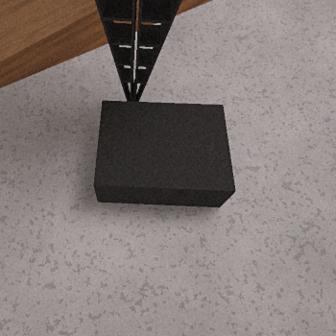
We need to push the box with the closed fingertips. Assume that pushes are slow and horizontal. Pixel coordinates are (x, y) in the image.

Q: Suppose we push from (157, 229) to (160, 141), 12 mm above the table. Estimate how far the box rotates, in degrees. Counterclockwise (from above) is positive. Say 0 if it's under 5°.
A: 0
